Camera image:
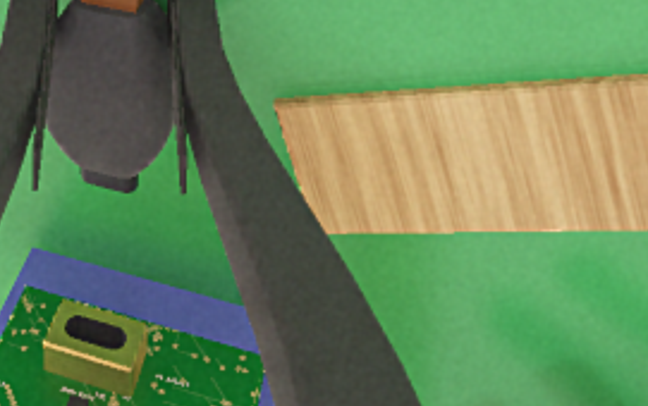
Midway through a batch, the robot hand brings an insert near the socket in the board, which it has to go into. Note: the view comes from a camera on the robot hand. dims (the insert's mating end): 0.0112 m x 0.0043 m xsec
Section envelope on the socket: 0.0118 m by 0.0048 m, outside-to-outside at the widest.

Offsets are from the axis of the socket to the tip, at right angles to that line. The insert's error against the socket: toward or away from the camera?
Away

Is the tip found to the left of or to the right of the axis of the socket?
right

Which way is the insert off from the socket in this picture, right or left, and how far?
Right, 2.7 mm

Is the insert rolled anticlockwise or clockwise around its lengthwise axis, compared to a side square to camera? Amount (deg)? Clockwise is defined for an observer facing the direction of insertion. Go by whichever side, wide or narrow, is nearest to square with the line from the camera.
17.6° clockwise

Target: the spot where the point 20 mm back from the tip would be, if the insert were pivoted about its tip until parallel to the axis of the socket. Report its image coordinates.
(109, 91)

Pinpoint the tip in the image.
(109, 180)

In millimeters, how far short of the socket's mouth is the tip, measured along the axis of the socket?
24.9 mm

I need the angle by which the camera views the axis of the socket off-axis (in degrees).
39.6

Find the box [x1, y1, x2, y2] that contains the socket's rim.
[64, 315, 126, 350]

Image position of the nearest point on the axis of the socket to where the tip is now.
(94, 225)

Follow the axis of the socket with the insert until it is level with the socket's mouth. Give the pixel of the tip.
(109, 283)

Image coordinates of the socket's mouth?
(95, 332)

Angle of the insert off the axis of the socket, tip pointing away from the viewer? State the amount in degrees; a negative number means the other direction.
-2.2

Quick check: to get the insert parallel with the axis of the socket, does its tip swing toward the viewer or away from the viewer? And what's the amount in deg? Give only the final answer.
2.2° away

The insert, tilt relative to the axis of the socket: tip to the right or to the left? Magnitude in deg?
1.0° left
